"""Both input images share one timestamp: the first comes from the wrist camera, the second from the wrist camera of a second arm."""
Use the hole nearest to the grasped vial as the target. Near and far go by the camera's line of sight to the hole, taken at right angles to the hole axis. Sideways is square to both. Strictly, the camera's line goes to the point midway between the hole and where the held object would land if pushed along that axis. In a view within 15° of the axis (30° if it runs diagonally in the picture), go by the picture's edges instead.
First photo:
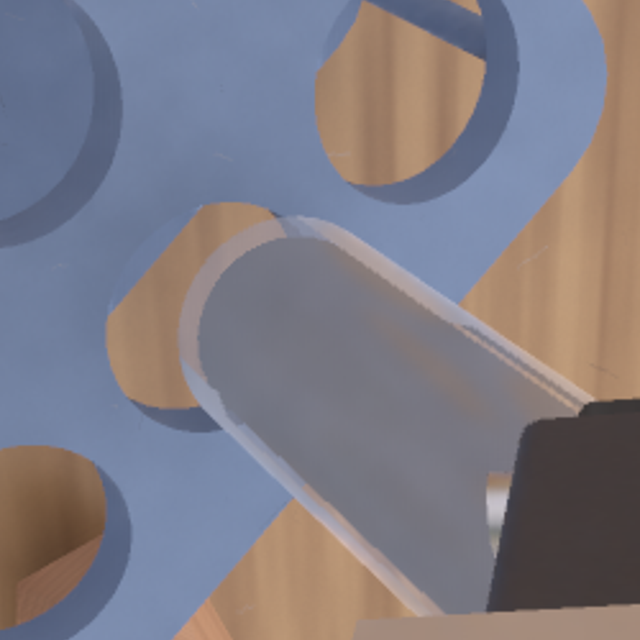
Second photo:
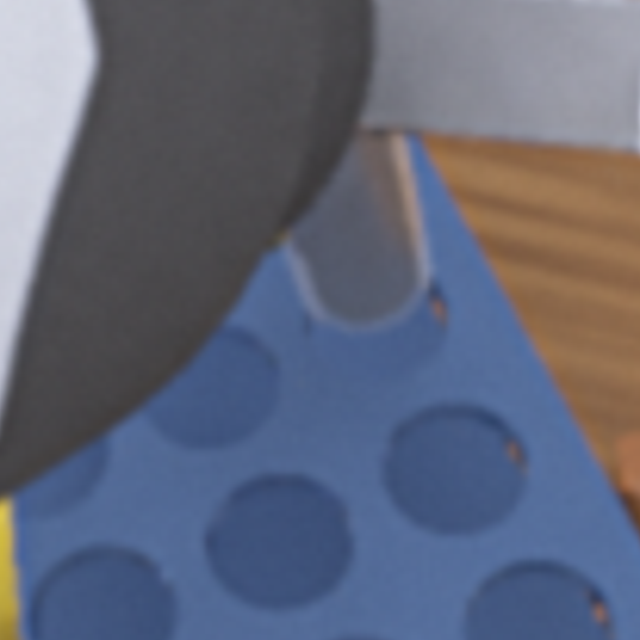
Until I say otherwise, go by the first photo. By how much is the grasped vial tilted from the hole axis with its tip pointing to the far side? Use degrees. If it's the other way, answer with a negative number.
+7.1
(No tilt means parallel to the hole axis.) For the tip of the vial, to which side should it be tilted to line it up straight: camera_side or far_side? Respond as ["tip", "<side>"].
["tip", "camera_side"]
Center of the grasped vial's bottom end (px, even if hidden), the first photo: [285, 328]
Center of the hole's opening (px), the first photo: [219, 321]
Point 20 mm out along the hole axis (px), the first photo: [305, 388]
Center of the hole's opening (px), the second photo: [377, 317]
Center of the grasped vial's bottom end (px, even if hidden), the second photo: [364, 274]
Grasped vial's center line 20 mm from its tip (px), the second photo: [351, 228]
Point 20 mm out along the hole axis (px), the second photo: [376, 267]
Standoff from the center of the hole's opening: 11.7 mm
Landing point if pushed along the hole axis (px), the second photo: [365, 304]
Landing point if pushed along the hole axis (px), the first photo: [235, 291]
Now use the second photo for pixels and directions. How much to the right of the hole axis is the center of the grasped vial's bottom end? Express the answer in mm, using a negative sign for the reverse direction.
-2.3
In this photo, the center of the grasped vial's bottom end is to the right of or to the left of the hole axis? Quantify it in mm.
2.3 mm left
